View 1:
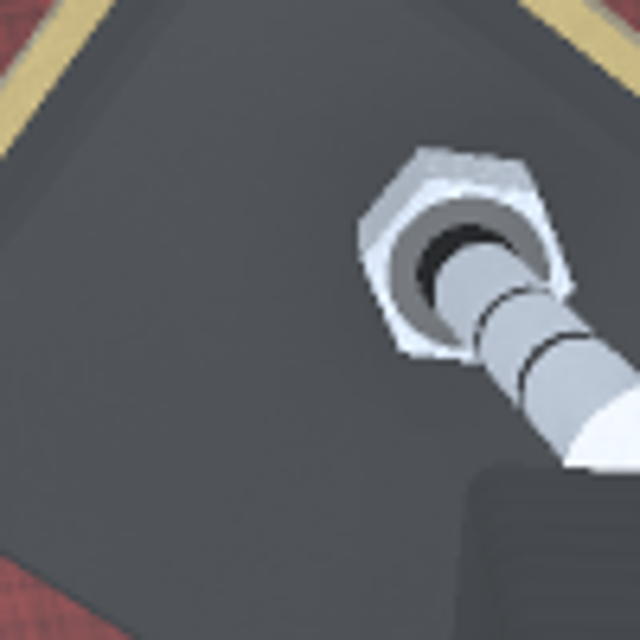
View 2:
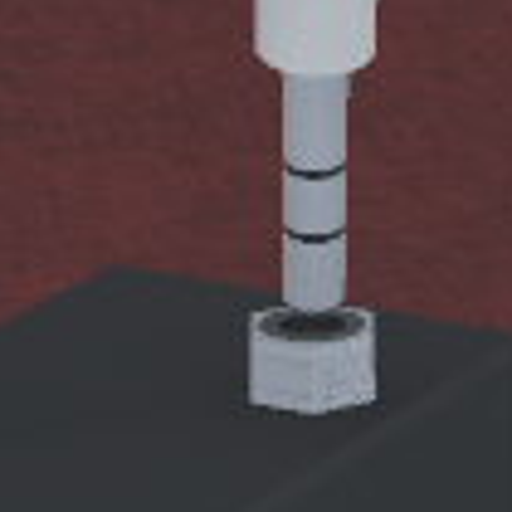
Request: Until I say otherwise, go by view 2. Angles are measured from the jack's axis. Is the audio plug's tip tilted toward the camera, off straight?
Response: No.
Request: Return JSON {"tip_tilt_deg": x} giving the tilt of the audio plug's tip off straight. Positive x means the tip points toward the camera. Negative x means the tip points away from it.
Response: {"tip_tilt_deg": -13}
